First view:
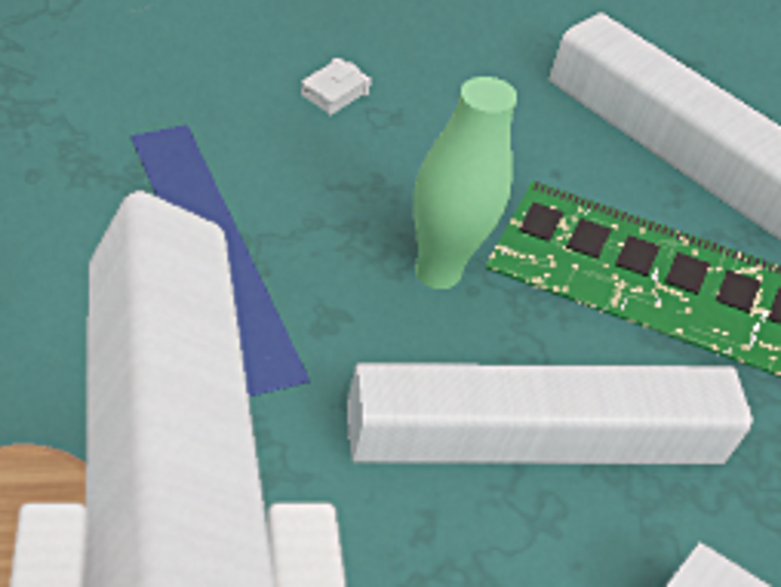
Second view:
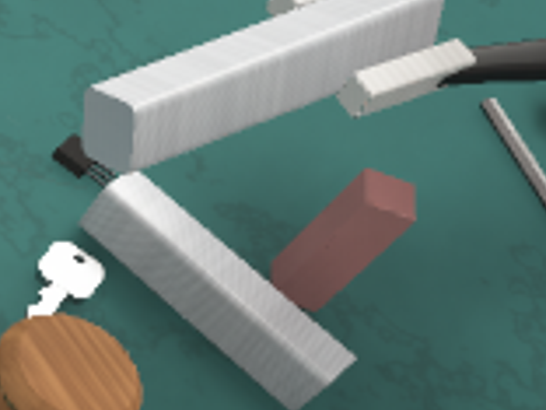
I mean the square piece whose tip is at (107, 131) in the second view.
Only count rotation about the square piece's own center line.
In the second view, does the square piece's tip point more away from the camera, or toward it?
toward
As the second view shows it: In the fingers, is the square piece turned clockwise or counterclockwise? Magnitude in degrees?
28° counterclockwise
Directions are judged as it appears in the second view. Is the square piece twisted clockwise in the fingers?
no
